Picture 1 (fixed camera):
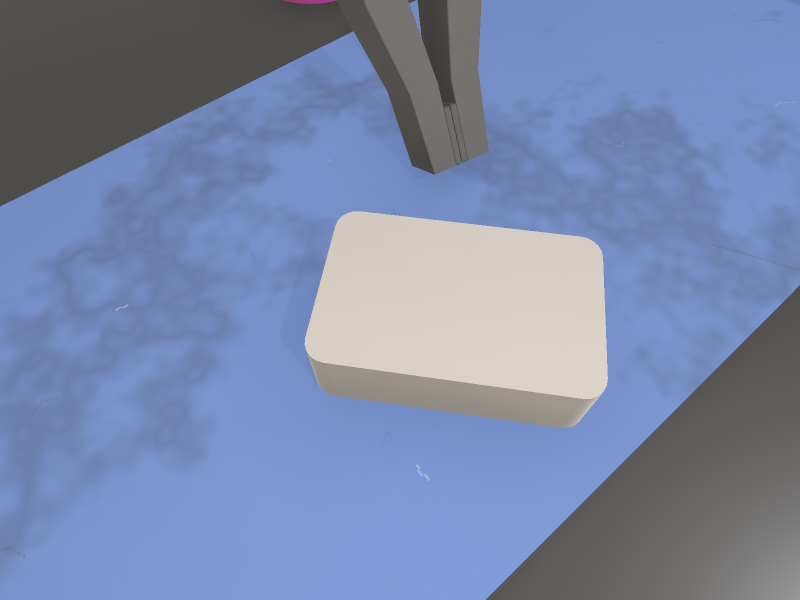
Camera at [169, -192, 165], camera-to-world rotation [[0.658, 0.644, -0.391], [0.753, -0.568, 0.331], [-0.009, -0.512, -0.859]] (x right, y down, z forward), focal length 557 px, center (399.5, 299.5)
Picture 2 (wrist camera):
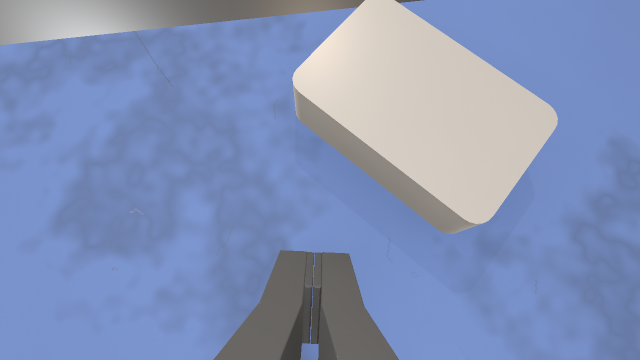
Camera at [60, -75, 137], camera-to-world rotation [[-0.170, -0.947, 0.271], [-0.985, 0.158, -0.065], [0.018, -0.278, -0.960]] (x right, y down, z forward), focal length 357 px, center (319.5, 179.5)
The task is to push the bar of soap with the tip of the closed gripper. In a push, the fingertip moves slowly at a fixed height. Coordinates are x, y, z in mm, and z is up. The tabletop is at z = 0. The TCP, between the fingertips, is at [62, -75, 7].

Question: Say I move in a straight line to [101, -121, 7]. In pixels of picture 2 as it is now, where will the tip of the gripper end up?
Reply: [413, 155]

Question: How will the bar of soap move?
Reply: It slides, and turns counterclockwise by about 25° (seen from above).

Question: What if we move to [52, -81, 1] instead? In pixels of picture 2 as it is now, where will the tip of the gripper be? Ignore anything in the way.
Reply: [332, 302]

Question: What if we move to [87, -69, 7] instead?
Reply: [285, 209]

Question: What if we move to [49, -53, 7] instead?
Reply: [255, 328]
